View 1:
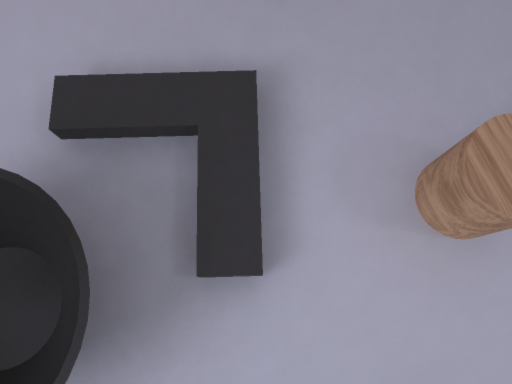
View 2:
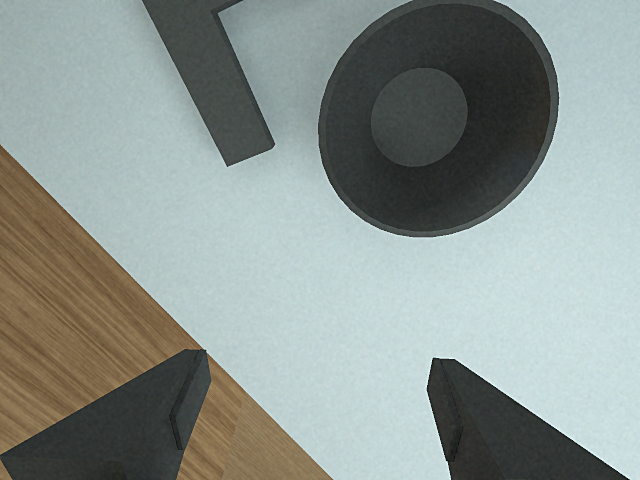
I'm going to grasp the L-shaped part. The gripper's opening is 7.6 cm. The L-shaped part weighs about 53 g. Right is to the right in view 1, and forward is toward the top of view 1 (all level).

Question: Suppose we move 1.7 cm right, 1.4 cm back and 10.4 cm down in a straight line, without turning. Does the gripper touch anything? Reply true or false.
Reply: true
